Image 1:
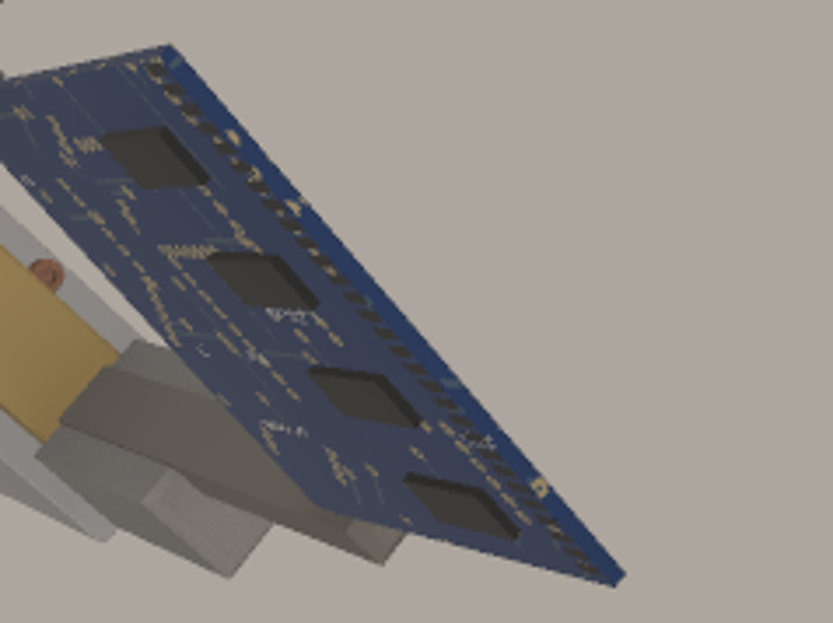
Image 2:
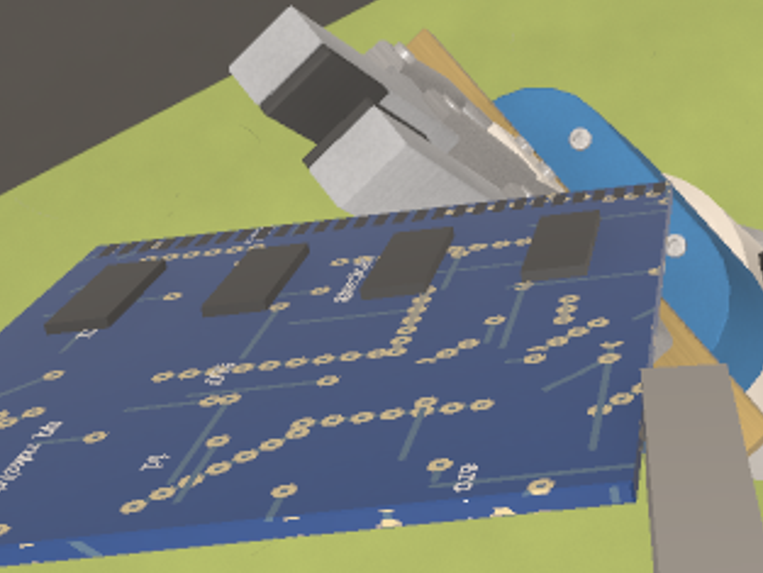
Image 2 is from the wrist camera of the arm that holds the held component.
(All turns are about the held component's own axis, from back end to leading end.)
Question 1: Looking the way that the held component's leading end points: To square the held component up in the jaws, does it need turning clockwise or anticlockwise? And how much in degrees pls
5° clockwise
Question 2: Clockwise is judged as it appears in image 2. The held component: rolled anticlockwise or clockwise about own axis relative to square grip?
anticlockwise
